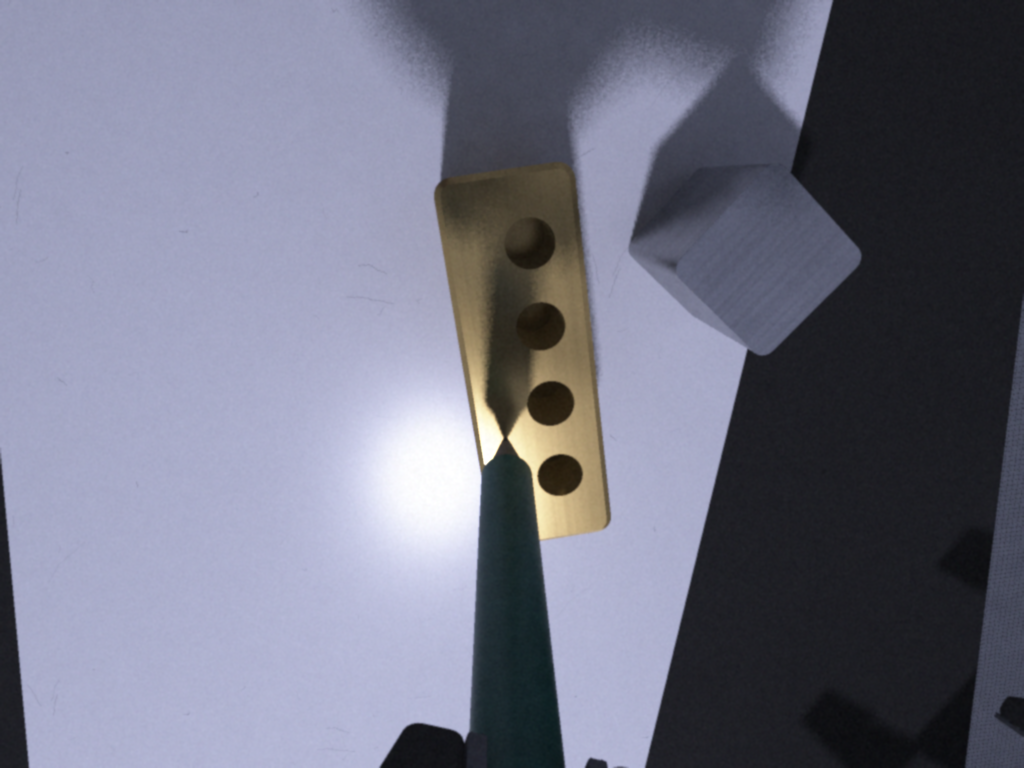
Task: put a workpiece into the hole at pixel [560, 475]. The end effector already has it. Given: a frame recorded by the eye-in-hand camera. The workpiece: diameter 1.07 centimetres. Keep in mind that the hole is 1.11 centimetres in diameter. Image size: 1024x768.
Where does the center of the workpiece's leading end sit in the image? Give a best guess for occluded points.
(505, 438)

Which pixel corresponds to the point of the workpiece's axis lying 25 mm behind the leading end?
(507, 488)

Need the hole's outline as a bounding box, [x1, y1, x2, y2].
[537, 454, 582, 496]

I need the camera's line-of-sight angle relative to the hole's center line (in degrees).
26°

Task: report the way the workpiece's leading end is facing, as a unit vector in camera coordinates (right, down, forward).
[-0.02, -0.33, 0.95]

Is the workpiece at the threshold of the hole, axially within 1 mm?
yes

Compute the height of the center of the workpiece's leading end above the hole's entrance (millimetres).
0 mm

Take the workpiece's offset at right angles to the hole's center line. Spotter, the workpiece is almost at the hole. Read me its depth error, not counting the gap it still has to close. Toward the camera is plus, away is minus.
+13 mm

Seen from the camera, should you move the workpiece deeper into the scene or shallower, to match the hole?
Deeper

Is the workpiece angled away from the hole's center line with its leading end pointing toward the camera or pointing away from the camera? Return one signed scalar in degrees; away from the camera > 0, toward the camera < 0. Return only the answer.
-1

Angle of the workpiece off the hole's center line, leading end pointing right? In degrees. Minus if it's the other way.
3

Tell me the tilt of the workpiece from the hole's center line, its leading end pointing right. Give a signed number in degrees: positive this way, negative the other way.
3
